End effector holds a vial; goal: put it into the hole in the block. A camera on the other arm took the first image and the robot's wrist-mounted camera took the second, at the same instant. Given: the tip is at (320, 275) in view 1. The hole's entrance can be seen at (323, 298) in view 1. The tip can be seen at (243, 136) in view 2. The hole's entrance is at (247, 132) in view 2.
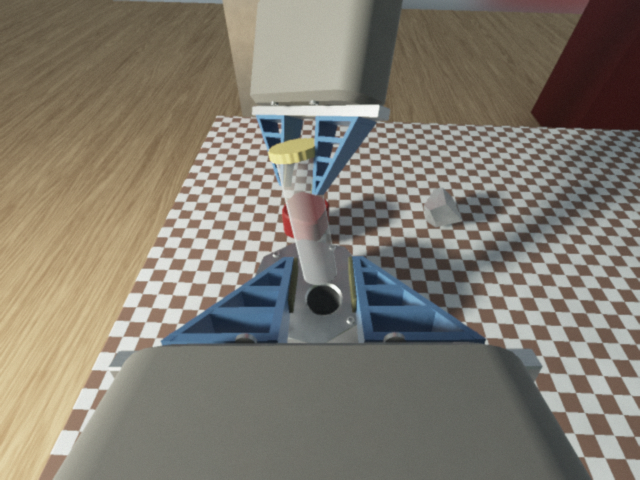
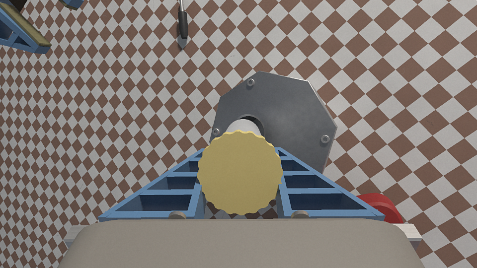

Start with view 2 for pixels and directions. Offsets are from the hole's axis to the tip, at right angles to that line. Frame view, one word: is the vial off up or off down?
down

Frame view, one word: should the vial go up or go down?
up

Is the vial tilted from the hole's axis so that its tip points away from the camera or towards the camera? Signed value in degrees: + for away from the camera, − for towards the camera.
19

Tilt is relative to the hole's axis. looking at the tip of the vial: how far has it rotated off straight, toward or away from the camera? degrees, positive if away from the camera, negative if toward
+19°

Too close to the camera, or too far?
Too close.

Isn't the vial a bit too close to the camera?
Yes
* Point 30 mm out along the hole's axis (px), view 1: (324, 276)
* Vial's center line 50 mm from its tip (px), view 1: (308, 216)
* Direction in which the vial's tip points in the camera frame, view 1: [0.17, 0.84, 0.51]
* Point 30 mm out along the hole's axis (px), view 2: (233, 133)
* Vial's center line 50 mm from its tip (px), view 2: (241, 149)
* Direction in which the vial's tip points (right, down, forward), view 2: [0.03, -0.13, 0.99]
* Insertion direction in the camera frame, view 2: [0.36, -0.03, 0.93]
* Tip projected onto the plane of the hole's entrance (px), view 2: (253, 134)
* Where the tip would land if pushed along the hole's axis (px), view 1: (320, 293)

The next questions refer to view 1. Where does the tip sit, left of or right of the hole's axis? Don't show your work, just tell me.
Left

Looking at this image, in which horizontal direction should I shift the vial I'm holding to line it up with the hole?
To the right.
